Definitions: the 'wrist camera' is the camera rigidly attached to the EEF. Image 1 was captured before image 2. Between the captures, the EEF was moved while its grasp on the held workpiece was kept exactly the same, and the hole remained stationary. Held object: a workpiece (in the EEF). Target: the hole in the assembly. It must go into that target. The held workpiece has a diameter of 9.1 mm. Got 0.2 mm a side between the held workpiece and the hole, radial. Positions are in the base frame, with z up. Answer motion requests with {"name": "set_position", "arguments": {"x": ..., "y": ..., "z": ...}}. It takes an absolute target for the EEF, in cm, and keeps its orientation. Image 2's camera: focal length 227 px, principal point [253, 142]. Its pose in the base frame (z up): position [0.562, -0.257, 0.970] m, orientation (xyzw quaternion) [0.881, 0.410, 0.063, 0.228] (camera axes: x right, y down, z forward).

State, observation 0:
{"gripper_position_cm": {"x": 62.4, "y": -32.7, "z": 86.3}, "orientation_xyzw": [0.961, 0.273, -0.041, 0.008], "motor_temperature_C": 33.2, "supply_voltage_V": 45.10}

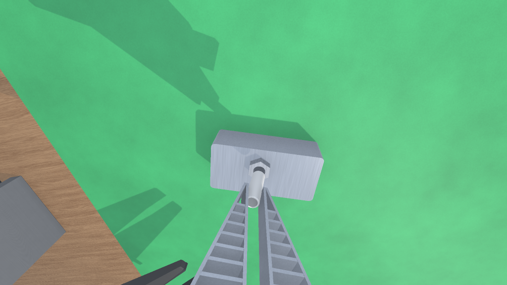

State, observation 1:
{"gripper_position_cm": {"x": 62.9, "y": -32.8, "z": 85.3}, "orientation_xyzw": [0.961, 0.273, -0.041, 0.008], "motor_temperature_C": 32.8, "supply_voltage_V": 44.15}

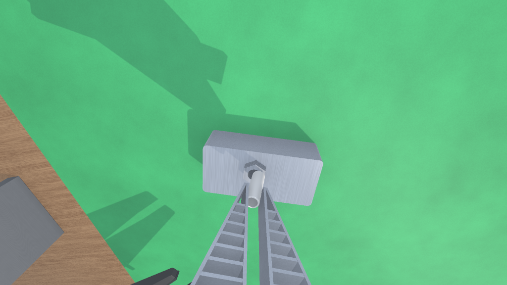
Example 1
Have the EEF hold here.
{"name": "set_position", "arguments": {"x": 62.9, "y": -32.8, "z": 85.3}}
